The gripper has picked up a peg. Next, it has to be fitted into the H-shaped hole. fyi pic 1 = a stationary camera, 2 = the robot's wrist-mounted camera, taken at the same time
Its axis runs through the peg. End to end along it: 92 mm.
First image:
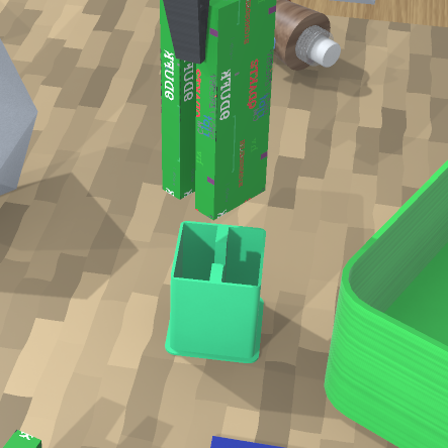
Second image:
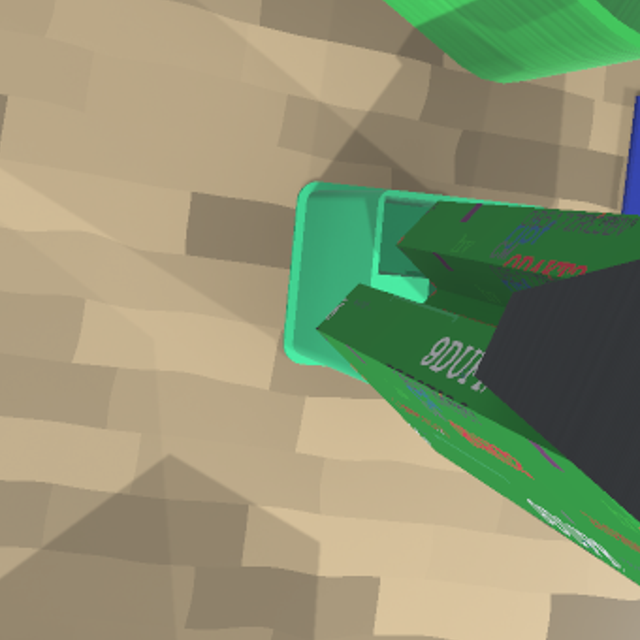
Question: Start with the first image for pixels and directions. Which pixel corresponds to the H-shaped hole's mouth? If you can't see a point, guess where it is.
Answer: (219, 253)

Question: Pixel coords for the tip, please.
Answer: (213, 189)

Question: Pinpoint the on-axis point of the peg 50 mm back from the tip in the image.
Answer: (215, 85)

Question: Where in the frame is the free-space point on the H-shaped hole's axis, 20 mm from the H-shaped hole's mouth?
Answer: (221, 217)

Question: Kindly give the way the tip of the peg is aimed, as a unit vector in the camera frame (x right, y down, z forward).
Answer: [0.03, 0.81, 0.59]

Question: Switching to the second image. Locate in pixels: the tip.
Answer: (436, 325)

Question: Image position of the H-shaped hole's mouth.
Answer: (459, 293)

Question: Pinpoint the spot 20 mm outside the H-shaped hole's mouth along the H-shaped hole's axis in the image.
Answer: (509, 303)

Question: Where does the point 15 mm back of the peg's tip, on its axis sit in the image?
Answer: (470, 338)

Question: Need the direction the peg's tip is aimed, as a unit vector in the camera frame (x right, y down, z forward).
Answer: [-0.23, 0.00, 0.97]

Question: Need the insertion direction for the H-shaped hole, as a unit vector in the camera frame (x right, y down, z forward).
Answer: [-0.30, 0.02, 0.95]

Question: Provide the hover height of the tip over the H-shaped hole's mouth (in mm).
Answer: 22.1 mm

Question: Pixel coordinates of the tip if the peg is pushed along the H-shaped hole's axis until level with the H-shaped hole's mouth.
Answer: (387, 313)

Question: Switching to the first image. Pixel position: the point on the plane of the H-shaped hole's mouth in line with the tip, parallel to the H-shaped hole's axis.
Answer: (211, 229)

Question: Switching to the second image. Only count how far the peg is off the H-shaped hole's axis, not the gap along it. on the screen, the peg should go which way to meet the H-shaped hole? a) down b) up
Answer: b

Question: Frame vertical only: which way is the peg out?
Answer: Toward the bottom

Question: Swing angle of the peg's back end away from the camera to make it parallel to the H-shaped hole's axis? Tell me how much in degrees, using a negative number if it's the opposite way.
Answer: 4

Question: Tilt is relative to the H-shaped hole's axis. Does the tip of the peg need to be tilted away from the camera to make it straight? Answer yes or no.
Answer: no

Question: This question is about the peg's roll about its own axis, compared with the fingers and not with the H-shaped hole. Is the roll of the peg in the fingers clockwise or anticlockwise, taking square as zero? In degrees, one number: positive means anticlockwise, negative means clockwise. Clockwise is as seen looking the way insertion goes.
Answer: -18

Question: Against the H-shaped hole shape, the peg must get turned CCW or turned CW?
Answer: CCW

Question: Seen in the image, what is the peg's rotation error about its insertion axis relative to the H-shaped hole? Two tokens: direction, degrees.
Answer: clockwise 39

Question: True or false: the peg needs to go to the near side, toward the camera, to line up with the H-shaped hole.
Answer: False

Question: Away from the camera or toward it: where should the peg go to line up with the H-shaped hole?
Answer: Away from it

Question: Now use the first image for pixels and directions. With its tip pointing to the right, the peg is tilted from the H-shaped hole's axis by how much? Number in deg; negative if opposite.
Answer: 1

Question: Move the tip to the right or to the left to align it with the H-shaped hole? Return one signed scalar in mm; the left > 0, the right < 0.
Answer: -3.9

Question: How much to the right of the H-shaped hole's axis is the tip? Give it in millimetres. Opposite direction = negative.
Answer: -3.9
